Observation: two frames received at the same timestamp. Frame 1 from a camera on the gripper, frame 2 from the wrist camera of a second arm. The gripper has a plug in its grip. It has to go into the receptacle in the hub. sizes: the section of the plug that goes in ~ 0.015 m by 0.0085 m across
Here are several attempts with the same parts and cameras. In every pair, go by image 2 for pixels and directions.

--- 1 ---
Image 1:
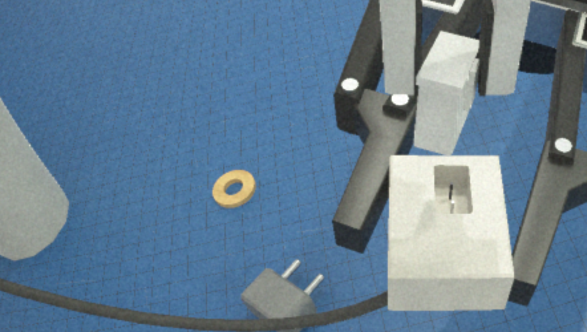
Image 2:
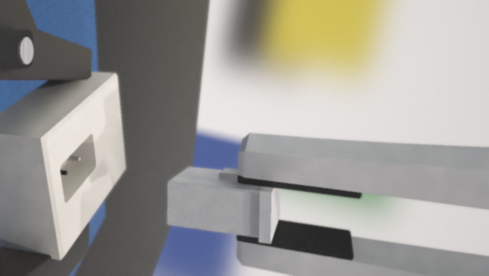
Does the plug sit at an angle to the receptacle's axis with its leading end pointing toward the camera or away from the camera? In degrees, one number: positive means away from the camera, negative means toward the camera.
+3
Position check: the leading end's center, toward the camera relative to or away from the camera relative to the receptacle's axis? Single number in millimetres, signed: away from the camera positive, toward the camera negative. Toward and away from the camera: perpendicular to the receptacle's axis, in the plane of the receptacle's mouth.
+3.0
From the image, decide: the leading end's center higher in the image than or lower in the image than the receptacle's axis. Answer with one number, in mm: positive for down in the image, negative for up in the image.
+2.8
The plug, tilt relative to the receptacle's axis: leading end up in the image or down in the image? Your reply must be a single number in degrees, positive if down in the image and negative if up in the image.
+1
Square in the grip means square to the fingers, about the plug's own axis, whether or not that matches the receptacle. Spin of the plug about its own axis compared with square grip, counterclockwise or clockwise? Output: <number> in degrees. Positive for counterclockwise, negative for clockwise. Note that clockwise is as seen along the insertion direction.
-19

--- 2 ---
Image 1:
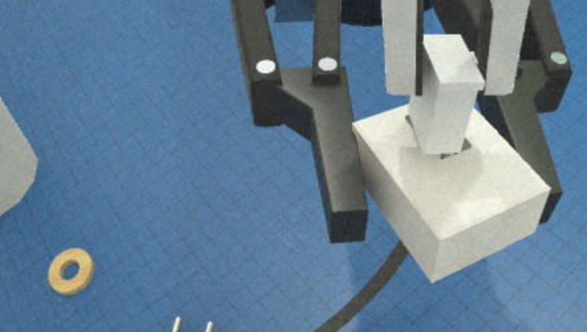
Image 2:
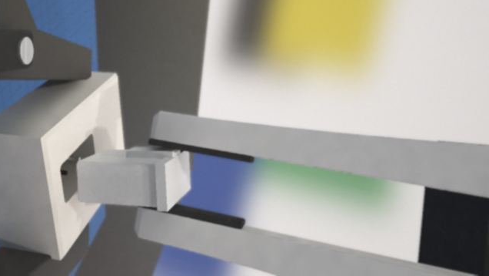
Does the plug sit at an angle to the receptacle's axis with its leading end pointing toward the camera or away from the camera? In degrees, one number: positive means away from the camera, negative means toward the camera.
+3
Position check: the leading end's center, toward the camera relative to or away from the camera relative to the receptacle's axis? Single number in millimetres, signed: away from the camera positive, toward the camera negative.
+2.5
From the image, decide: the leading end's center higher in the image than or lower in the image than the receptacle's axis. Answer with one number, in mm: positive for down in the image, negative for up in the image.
+1.2
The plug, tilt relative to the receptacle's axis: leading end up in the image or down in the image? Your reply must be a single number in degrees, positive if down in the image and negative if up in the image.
+5
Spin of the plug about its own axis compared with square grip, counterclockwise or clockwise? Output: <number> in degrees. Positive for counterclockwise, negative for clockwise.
+13

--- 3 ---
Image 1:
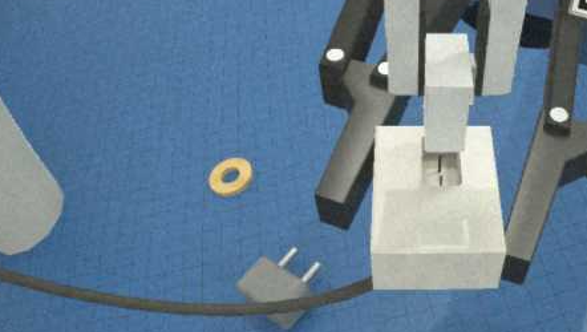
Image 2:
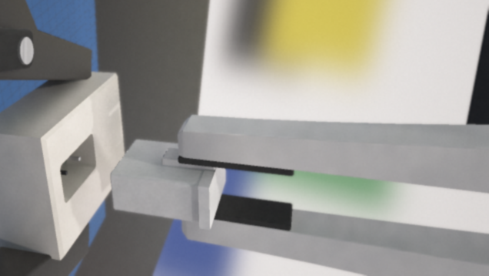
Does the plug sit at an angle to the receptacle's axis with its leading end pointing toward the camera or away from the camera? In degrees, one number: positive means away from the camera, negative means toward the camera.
0
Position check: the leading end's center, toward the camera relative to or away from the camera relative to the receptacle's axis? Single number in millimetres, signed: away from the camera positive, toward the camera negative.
0.0
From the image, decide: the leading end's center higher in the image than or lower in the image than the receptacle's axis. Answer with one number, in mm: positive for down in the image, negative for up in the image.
0.0
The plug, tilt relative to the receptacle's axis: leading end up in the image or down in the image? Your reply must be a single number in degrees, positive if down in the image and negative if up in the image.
0
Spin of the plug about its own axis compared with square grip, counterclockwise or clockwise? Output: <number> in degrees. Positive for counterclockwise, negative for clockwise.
0

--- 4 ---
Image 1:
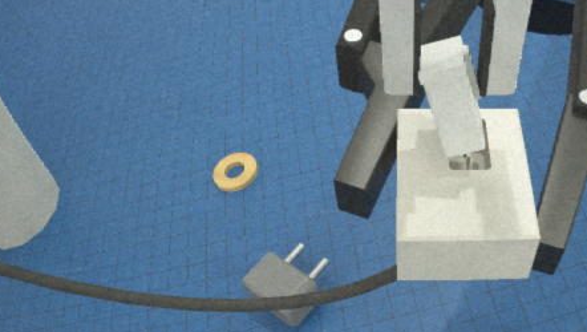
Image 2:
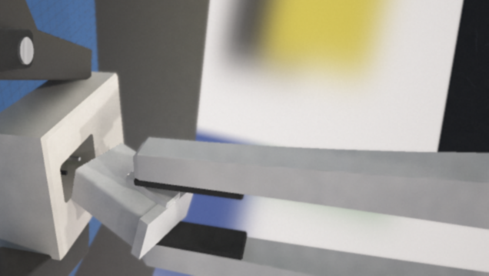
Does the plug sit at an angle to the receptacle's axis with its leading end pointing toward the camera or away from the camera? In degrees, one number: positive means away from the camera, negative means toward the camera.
+6
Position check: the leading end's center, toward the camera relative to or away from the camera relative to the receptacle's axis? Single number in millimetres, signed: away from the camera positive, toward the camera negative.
+1.8
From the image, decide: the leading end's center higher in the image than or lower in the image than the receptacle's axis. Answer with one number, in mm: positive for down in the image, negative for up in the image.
+0.2
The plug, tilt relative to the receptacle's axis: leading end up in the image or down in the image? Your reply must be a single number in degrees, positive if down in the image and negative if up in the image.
-24
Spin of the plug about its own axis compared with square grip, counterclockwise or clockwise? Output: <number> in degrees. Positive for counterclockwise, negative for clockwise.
-3

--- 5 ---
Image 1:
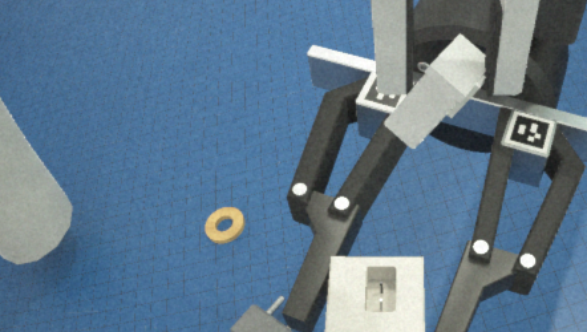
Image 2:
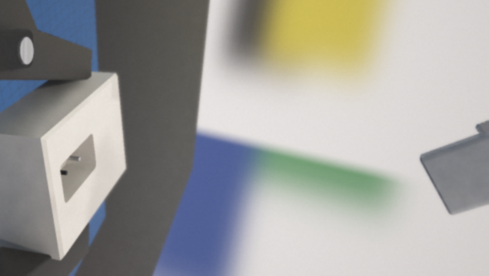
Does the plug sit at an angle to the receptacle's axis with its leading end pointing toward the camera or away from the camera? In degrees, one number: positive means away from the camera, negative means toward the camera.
+15
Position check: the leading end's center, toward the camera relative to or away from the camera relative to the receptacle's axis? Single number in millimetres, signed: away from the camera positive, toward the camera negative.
-9.0
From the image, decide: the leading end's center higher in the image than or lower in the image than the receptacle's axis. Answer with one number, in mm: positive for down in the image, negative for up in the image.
-4.6
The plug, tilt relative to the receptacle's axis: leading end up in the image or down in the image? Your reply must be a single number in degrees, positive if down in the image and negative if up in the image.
+27
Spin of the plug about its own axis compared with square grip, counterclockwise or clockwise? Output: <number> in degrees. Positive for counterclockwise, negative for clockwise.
-29
